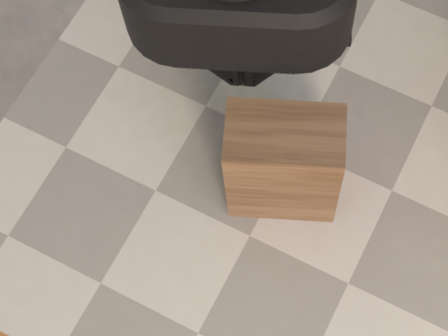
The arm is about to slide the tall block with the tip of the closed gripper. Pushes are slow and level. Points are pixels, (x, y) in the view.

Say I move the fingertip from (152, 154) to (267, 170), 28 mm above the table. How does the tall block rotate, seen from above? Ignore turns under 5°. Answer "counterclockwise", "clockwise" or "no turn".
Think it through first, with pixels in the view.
In the view, it goes mostly right.
The center of mass is at (283, 163). Projected to the push's height, it's at (283, 172).
The push's line passes through the center of mass.
Pushing right, through the center of mass, slides it with almost no turn.
Answer: no turn
